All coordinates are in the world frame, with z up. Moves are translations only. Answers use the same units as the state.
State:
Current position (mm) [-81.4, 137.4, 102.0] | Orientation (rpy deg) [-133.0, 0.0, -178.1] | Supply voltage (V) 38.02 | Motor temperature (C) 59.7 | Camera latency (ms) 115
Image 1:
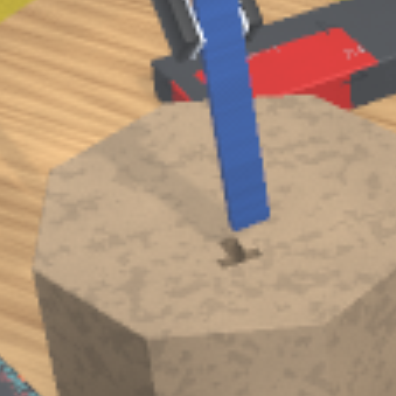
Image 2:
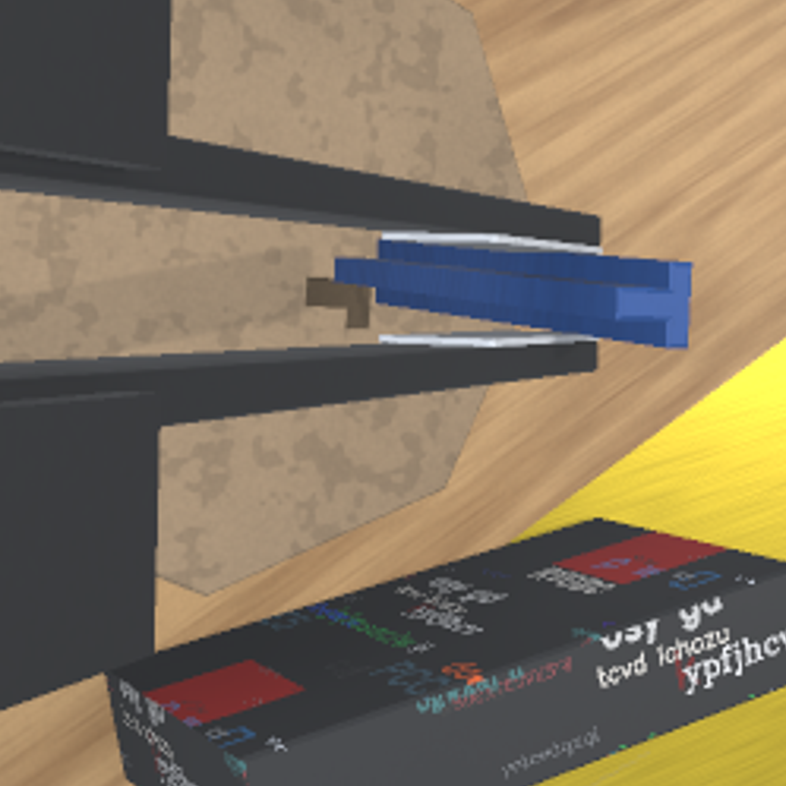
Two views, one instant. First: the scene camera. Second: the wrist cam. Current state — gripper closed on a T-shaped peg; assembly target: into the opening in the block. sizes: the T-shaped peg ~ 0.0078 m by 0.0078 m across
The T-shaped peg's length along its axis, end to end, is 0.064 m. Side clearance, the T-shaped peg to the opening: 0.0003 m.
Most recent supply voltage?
38.02 V

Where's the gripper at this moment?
[-81.4, 137.4, 102.0]

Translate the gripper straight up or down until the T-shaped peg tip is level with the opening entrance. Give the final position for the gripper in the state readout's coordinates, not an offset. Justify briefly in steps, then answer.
Now at [-81.4, 137.4, 102.0]
Move by [0.0, 0.0, -7.3]
x: -81.4 + 0.0 = -81.4
y: 137.4 + 0.0 = 137.4
z: 102.0 - 7.3 = 94.7
So: [-81.4, 137.4, 94.7]
